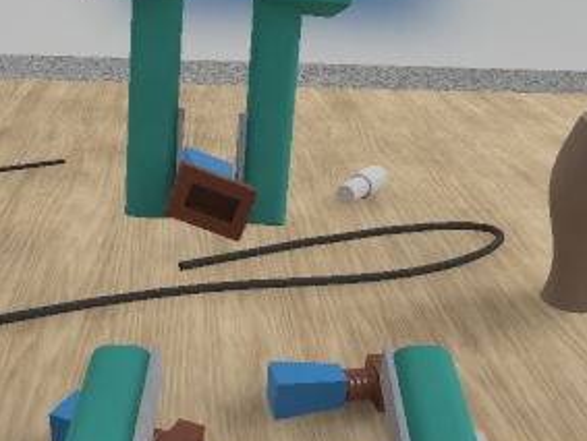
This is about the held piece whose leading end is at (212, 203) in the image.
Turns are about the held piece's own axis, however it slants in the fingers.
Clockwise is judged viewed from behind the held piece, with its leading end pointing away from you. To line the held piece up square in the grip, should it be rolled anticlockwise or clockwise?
Clockwise

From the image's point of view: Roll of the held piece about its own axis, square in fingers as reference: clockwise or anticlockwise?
Clockwise

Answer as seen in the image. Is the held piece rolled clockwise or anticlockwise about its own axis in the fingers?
Clockwise
